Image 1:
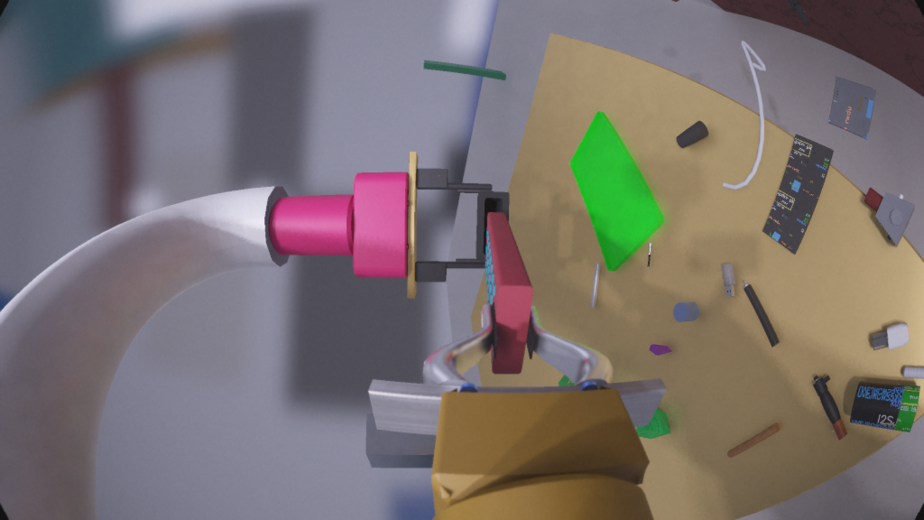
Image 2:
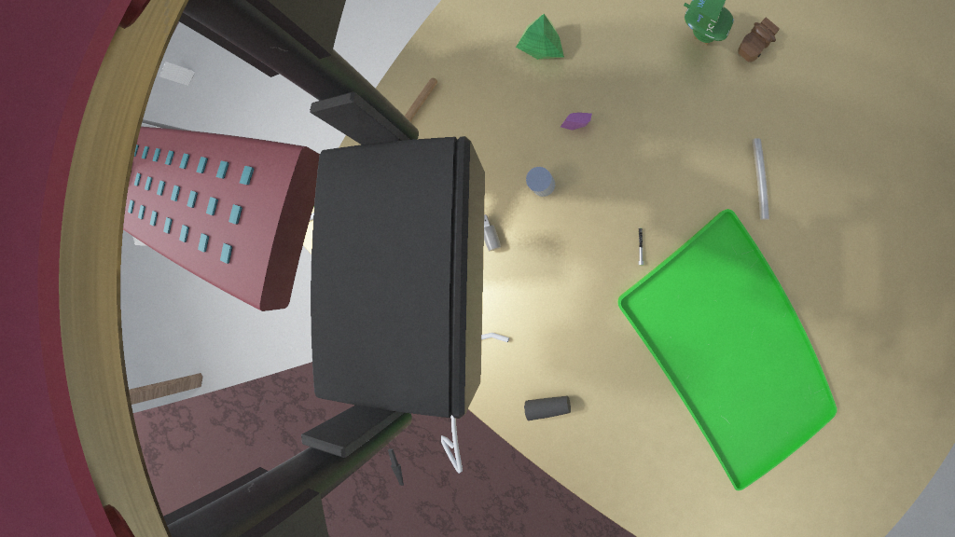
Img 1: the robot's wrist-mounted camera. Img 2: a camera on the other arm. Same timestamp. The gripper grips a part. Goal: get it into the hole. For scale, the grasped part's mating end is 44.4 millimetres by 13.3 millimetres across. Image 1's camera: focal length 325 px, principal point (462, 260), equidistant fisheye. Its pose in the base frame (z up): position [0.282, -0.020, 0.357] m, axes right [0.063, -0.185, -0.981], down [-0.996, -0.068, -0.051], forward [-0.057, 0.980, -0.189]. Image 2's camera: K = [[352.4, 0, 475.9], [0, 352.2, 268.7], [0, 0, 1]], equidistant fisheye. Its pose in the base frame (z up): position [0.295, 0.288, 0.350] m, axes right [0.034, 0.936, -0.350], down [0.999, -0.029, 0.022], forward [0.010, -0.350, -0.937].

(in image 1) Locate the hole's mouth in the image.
(493, 226)
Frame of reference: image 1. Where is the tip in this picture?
(495, 241)
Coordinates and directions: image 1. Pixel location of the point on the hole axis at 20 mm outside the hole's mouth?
(495, 226)
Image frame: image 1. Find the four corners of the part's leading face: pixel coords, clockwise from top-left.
(487, 212), (505, 212), (502, 269), (485, 268)
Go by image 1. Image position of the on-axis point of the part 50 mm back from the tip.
(500, 267)
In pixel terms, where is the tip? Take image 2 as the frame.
(292, 231)
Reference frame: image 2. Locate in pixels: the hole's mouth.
(338, 274)
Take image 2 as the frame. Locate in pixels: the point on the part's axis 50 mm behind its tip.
(194, 198)
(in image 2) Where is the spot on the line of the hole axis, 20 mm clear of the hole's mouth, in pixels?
(277, 272)
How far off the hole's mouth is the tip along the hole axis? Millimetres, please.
16.0 mm
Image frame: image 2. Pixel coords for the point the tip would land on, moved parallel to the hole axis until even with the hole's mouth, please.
(342, 229)
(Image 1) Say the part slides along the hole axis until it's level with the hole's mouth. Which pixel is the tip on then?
(493, 240)
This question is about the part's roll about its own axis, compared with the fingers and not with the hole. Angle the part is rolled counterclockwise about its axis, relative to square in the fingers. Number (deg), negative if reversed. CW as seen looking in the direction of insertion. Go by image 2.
0.0
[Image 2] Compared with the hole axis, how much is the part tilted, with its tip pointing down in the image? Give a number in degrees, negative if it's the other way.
15.5
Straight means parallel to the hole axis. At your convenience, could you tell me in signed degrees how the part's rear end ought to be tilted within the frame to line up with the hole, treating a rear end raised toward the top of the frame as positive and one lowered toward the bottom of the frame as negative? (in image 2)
-15.5°
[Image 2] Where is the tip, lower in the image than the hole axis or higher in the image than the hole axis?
higher
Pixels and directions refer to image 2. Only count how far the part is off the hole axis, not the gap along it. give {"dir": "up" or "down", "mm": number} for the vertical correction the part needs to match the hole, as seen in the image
{"dir": "down", "mm": 11.0}
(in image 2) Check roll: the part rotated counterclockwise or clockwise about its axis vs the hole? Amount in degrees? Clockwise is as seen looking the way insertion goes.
0.0°
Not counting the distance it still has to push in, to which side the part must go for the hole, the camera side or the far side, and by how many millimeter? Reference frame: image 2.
To the camera side, 1.5 mm.
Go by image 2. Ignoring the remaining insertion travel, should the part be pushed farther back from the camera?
No.
